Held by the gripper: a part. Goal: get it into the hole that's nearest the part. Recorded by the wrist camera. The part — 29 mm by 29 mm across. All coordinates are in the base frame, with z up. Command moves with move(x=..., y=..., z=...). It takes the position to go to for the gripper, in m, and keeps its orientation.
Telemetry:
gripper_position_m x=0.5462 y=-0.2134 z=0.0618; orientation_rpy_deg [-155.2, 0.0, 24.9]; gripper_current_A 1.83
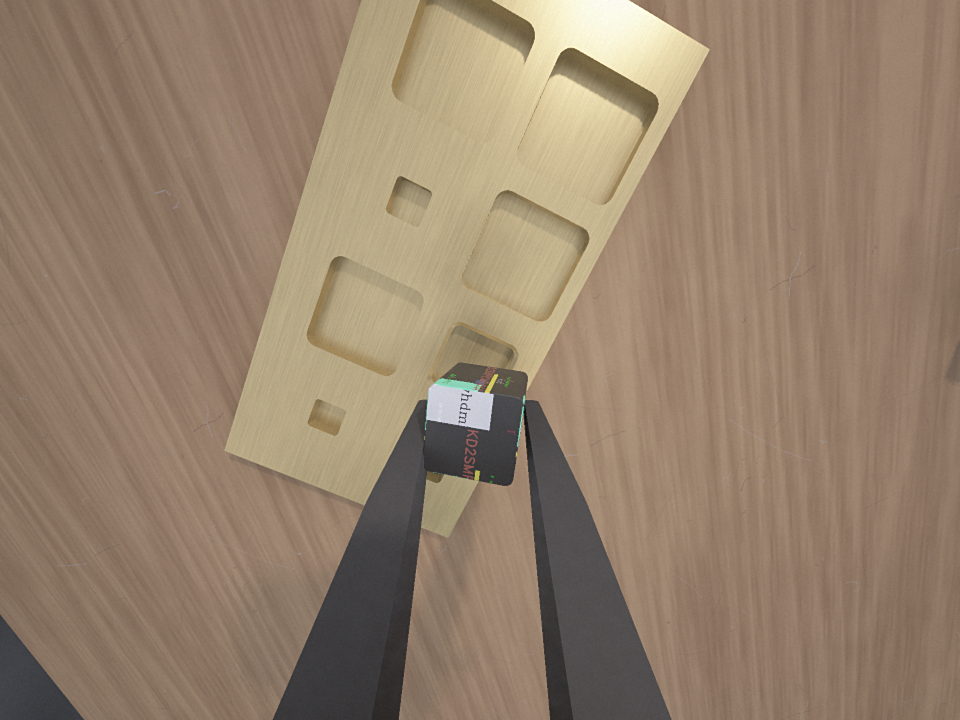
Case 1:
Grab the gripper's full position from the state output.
x=0.5462 y=-0.2134 z=0.0618

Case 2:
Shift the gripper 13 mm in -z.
move(x=0.5462, y=-0.2134, z=0.0488)
